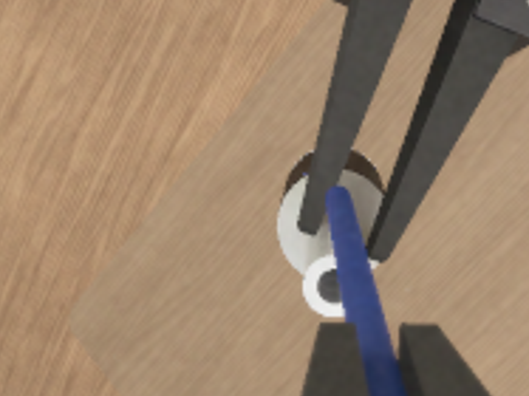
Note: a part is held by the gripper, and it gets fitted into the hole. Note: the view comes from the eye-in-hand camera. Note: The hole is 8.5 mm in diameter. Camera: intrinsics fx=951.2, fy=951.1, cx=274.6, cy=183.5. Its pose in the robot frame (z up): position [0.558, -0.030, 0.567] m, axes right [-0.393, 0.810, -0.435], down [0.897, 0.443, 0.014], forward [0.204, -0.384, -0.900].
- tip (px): (338, 198)
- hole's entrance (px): (335, 286)
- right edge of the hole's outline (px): (353, 286)
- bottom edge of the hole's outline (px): (334, 304)
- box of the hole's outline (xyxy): [316, 269, 353, 303]
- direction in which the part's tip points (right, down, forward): [0.01, -0.23, 0.97]
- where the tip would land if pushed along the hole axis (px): (337, 196)

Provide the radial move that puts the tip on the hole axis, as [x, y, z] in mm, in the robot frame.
[19.9, 7.4, -3.4]

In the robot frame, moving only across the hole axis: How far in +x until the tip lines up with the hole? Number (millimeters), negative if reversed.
19.9

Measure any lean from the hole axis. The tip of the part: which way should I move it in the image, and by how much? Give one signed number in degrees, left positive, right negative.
-2.7°

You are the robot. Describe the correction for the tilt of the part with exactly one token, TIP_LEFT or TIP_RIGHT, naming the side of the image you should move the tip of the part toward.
TIP_RIGHT

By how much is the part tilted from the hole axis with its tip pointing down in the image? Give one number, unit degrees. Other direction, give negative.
-1.7

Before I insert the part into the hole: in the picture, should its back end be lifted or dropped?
Lifted

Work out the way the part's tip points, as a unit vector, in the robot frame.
[-0.01, -0.47, -0.88]

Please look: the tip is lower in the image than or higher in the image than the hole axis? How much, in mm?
higher, 21.5 mm

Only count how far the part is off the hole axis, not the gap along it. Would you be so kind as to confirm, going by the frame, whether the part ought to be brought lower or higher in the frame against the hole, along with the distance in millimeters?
Lower, 21.5 mm

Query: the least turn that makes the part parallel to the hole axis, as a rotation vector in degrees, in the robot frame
[3, 0, 0]

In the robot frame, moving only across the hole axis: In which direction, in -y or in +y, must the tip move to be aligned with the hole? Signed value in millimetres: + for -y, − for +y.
-7.4
